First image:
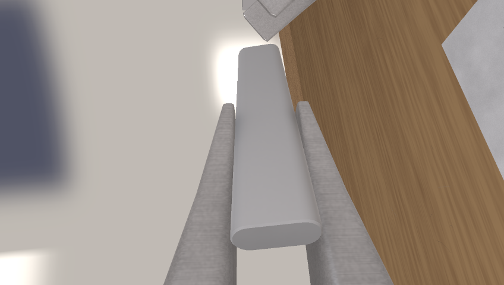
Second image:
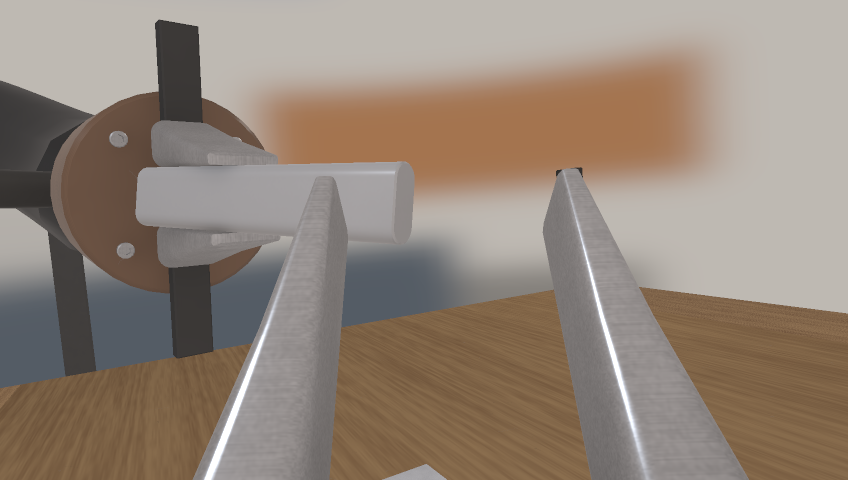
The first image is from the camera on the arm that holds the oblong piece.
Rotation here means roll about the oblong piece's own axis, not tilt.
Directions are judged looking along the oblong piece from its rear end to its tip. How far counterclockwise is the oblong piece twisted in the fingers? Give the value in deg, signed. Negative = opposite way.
+7
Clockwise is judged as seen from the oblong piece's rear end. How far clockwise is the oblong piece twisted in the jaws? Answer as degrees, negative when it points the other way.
-7
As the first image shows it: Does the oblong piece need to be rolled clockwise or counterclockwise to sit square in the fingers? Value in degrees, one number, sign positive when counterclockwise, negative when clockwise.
-7
